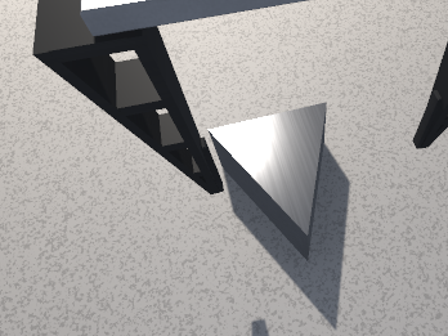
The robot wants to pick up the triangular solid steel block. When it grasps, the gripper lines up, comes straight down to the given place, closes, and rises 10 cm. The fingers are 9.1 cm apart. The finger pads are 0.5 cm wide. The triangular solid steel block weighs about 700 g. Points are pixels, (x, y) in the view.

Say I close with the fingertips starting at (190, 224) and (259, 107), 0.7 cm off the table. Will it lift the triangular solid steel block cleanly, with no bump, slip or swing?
No.
